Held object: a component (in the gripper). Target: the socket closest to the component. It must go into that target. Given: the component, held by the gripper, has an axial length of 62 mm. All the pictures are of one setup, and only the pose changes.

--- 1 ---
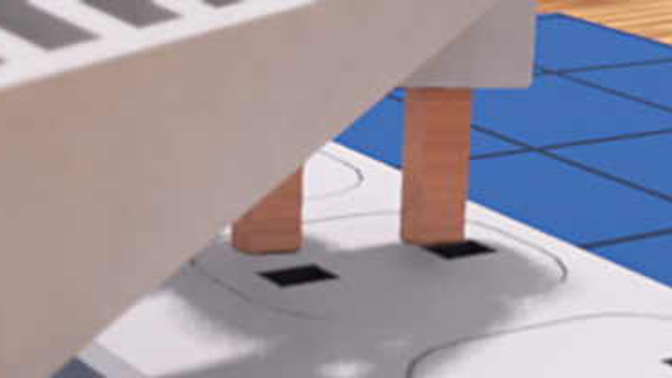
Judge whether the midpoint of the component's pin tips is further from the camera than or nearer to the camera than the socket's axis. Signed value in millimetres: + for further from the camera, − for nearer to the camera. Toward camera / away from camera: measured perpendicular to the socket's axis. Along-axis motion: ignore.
-2.1

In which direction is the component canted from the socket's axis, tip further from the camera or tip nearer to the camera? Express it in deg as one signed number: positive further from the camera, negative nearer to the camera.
-10
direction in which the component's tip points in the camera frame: [-0.05, 0.96, 0.26]

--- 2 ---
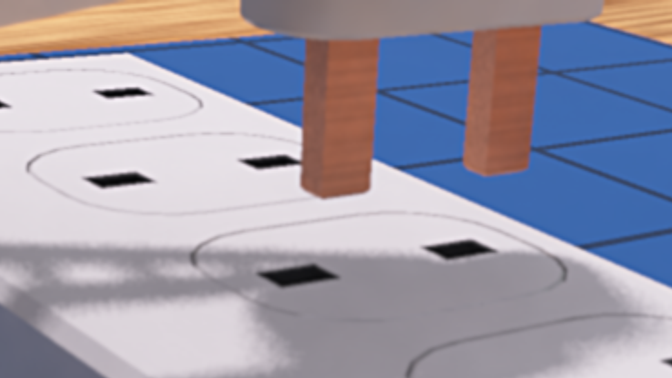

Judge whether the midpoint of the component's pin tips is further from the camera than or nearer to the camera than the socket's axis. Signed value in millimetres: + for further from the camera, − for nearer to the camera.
-0.3

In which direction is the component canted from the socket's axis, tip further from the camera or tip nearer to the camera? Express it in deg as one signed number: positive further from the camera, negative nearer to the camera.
0
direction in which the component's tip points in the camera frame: [-0.08, 0.90, 0.42]

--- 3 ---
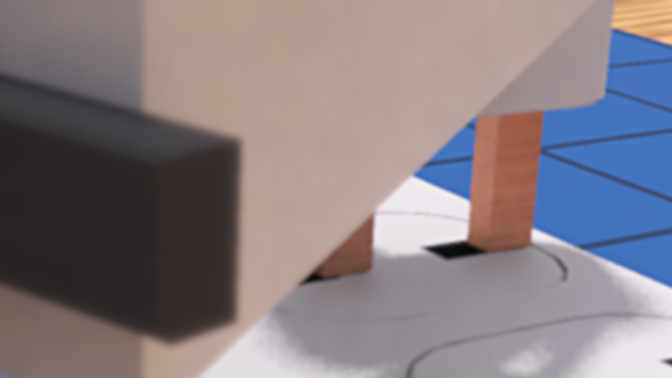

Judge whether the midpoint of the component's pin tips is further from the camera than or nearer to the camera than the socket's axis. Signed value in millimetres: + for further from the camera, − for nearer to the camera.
1.5

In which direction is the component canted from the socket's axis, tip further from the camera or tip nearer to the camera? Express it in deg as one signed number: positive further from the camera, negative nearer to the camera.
0
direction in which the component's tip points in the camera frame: [-0.08, 0.90, 0.42]

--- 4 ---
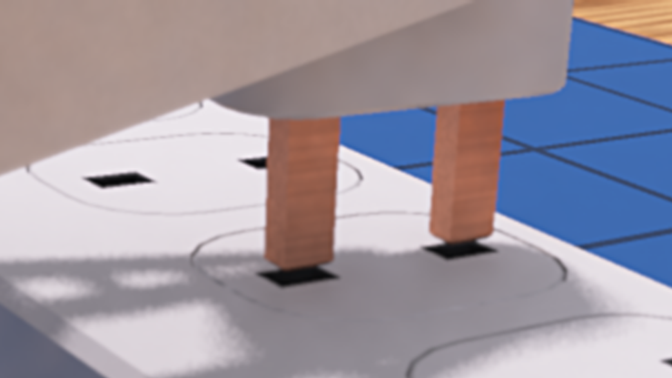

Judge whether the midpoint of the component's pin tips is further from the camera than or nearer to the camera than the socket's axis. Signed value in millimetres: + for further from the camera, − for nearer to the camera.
0.0

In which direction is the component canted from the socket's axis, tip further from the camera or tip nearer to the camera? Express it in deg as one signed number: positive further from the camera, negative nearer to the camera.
0
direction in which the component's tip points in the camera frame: [-0.08, 0.90, 0.42]

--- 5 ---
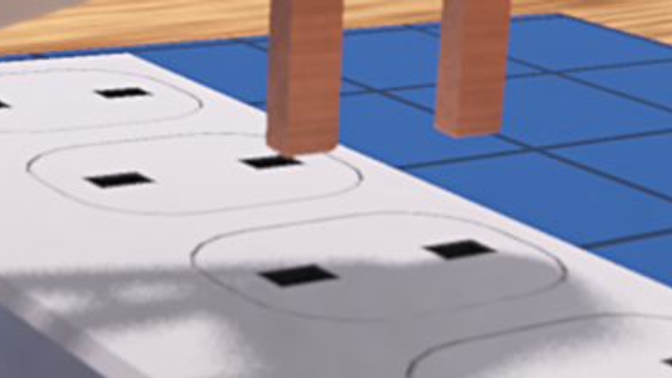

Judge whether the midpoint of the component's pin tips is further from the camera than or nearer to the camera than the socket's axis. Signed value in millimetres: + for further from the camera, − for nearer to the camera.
0.0

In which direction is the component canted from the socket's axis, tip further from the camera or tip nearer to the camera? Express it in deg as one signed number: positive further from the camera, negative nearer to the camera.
0
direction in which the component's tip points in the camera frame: [-0.08, 0.90, 0.42]

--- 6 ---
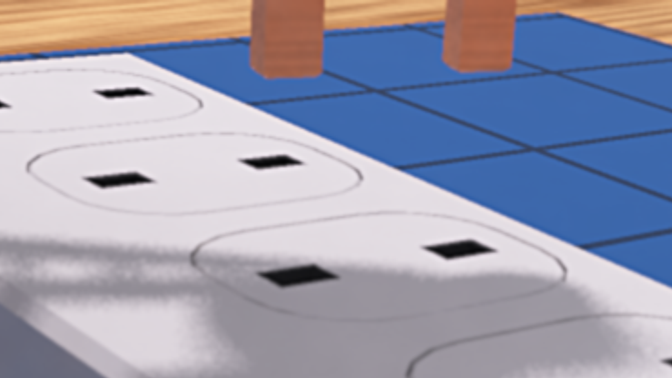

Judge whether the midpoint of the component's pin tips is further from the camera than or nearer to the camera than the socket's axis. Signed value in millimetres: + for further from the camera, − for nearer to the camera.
-1.8

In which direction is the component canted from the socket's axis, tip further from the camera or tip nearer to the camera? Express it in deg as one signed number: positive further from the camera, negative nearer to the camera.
0
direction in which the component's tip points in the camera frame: [-0.08, 0.90, 0.42]

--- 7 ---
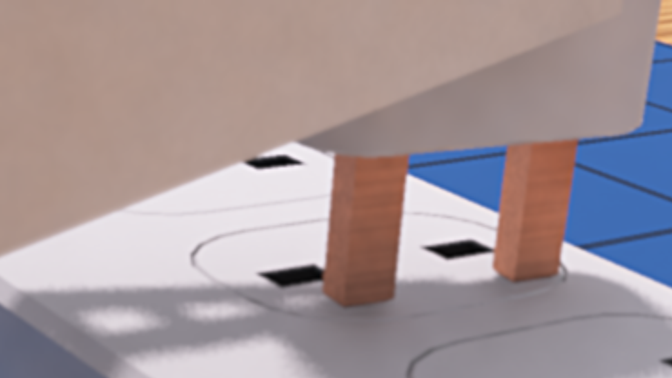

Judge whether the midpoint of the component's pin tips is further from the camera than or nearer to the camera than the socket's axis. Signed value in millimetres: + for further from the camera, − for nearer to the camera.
-8.4

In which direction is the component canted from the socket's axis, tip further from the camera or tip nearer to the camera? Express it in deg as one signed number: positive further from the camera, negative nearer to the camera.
1
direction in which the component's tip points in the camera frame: [-0.12, 0.89, 0.44]

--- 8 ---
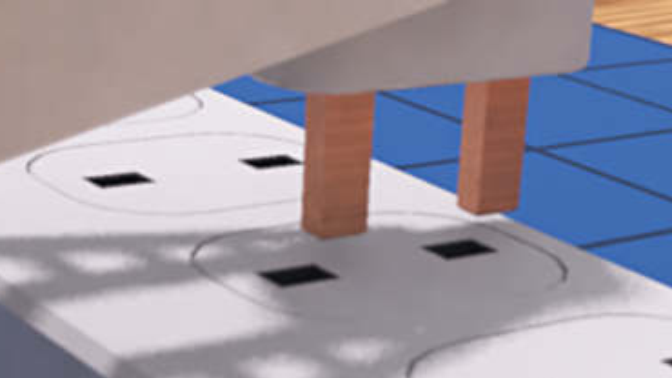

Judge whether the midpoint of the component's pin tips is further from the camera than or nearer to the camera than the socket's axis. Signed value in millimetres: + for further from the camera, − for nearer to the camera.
9.7

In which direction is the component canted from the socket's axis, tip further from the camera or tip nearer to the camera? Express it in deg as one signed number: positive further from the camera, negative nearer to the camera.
0
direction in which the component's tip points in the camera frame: [-0.08, 0.90, 0.42]
